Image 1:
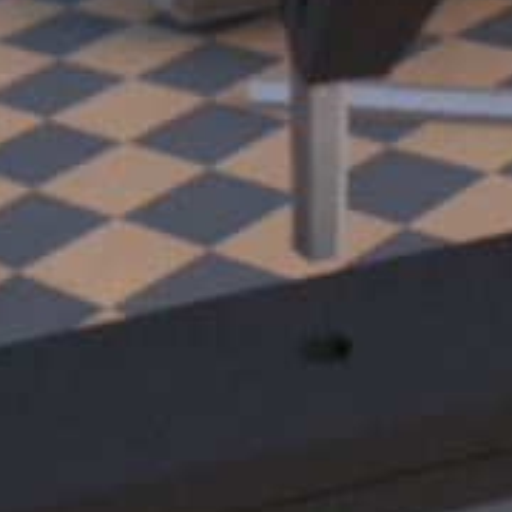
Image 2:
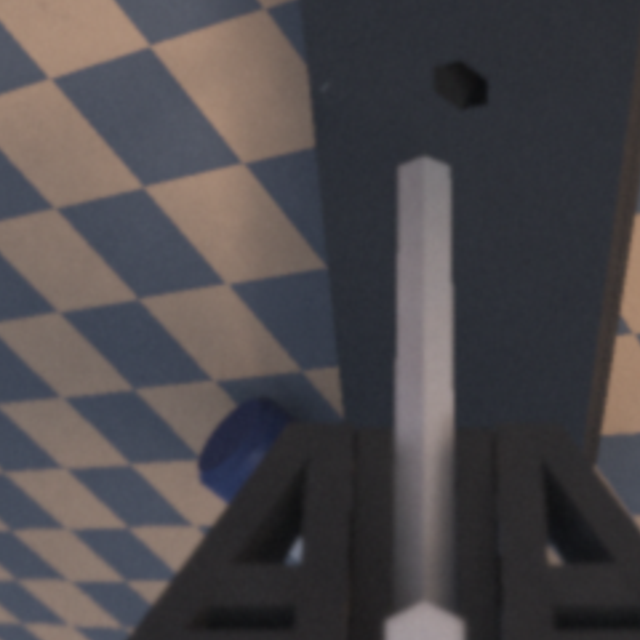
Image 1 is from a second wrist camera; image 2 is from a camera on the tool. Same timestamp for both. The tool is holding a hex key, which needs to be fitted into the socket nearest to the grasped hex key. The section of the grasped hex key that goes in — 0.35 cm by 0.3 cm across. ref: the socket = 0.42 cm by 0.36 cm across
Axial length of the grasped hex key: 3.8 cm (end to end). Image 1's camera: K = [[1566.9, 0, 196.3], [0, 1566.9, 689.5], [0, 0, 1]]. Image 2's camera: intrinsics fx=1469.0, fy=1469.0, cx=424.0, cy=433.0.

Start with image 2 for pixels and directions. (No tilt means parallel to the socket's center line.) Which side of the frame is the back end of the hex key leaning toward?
Right

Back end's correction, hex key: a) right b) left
b
